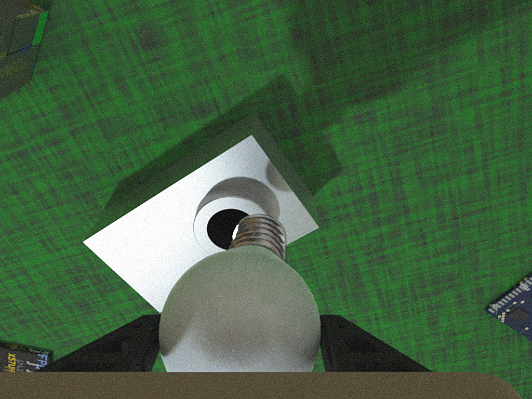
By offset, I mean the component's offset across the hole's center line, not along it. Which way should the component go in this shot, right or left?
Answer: It should go left.
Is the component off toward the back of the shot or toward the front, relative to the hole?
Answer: Toward the front
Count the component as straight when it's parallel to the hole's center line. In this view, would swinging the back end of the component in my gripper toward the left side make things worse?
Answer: Yes
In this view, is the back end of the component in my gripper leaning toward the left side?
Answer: Yes
